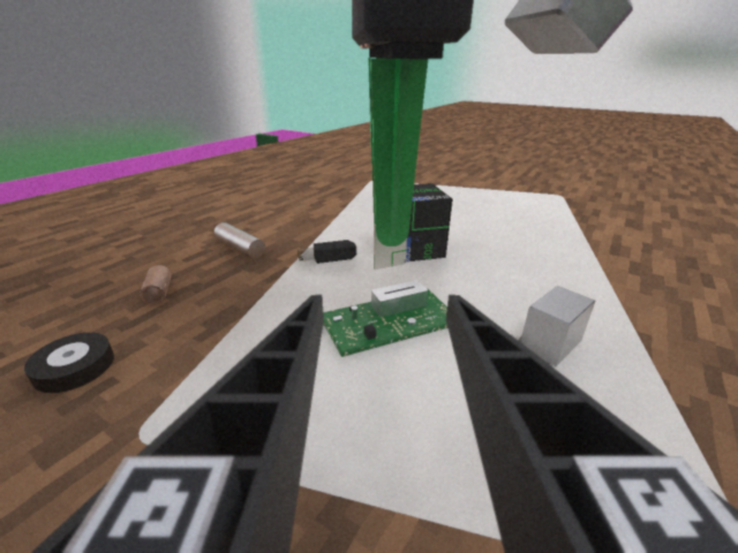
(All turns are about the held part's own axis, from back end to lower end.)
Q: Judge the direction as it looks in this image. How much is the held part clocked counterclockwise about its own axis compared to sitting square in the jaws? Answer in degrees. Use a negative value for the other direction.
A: 20
